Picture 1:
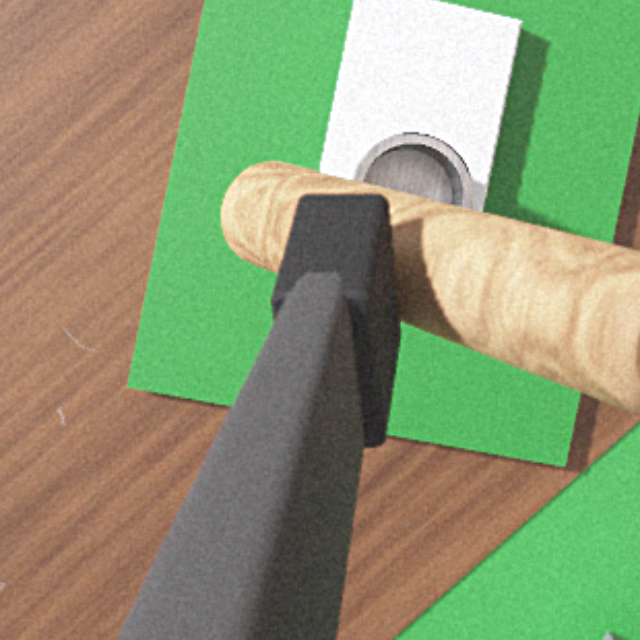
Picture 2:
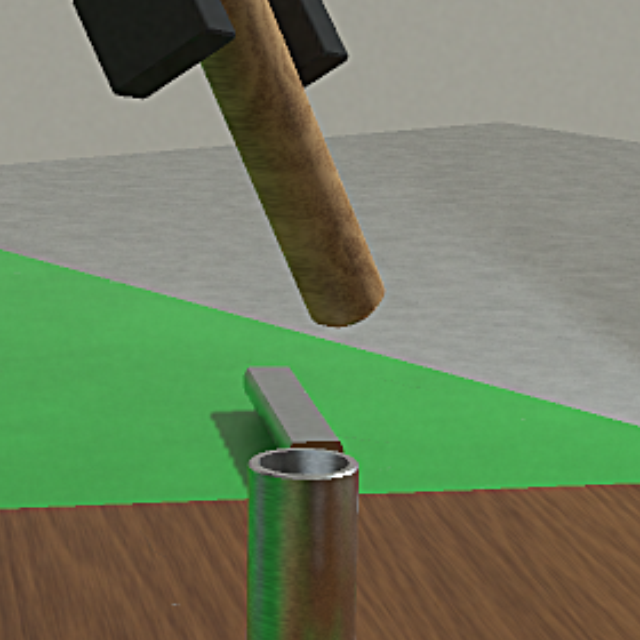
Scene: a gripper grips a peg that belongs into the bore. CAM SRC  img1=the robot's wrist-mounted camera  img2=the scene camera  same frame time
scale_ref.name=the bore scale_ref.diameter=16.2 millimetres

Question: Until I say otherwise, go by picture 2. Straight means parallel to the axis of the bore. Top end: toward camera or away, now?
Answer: toward

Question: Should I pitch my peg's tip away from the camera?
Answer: No.

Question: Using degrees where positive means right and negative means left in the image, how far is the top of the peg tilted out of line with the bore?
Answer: -21°

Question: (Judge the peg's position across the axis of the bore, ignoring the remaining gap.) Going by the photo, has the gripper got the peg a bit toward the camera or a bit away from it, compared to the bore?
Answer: A bit away from the camera, 20.6 mm.

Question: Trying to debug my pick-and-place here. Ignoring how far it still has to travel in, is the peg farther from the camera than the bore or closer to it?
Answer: Farther

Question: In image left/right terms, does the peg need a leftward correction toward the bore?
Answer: Yes

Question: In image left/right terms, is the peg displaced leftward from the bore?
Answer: No
